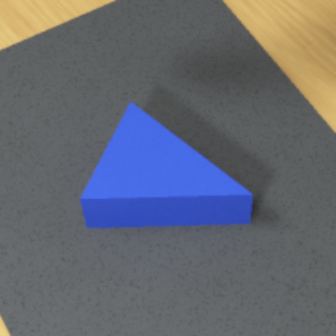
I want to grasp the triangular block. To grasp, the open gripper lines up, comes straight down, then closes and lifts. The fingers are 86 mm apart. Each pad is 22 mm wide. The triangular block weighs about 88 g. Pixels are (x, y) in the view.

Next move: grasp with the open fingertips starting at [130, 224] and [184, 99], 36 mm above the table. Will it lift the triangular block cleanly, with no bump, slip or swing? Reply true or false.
false
